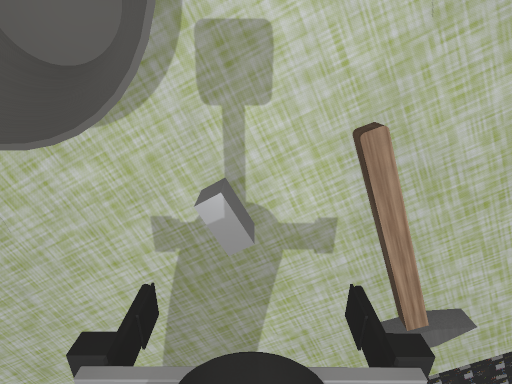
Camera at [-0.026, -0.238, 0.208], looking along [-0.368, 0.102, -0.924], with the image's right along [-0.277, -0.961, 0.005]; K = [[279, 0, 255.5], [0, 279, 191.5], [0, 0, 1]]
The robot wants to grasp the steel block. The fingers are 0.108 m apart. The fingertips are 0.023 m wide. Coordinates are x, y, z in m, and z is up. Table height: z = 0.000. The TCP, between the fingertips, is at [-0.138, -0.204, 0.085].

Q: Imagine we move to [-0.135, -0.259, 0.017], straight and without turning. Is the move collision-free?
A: No.

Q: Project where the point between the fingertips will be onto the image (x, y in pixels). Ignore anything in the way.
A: [320, 214]

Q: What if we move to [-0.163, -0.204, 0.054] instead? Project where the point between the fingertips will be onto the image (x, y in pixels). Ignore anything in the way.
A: [262, 293]
